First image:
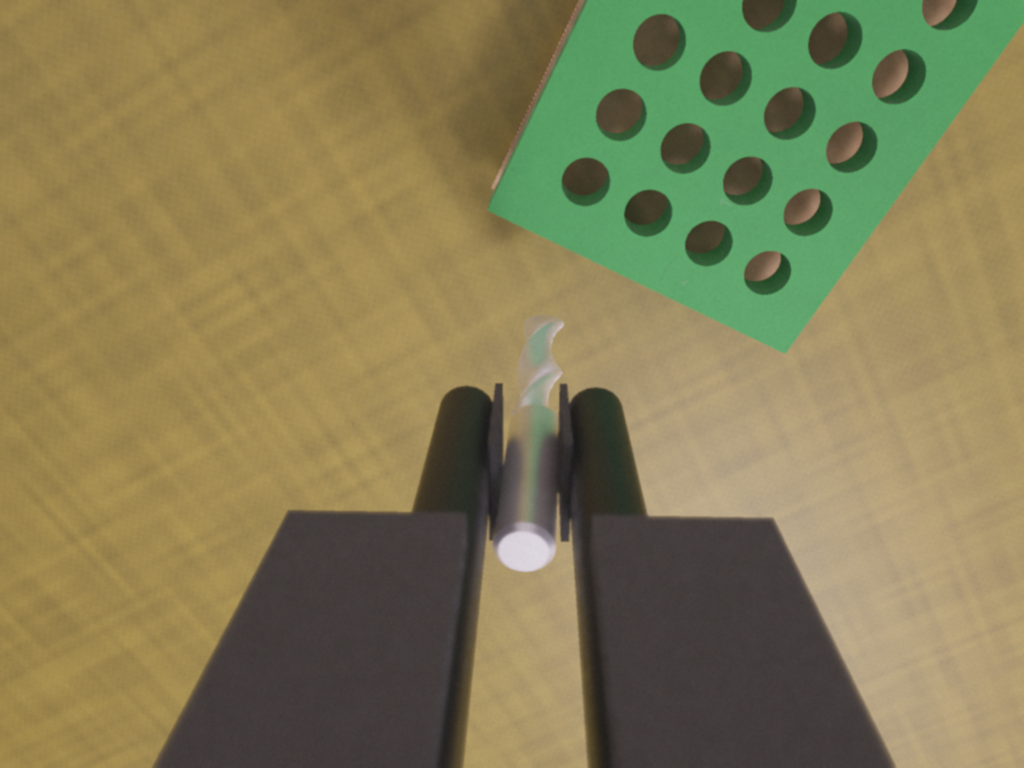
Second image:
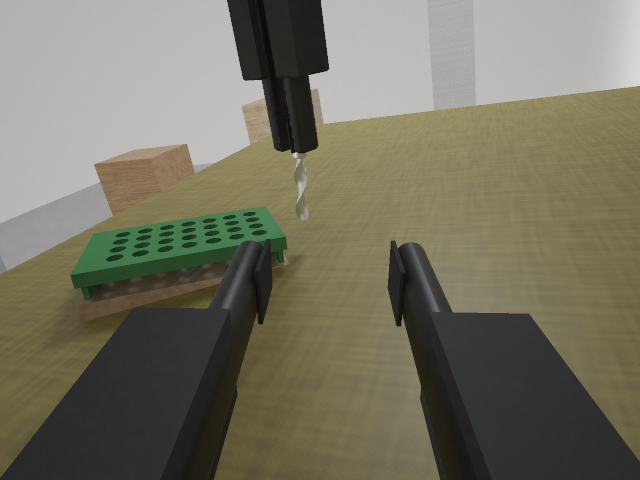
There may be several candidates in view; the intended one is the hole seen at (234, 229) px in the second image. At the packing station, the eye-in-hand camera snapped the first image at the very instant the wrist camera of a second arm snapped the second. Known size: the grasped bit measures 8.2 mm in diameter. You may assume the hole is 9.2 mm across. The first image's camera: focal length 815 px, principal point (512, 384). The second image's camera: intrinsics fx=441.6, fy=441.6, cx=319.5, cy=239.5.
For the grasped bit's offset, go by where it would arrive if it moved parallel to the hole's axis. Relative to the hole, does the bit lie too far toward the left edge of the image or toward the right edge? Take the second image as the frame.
It lies too far toward the right edge.
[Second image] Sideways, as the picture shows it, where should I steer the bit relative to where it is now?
Further left
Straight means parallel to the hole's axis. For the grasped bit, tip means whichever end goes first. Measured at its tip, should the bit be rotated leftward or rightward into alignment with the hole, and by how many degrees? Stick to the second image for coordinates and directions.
Rightward, 2.9°
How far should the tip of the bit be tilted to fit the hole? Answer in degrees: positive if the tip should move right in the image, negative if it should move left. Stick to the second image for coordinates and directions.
+2.9°
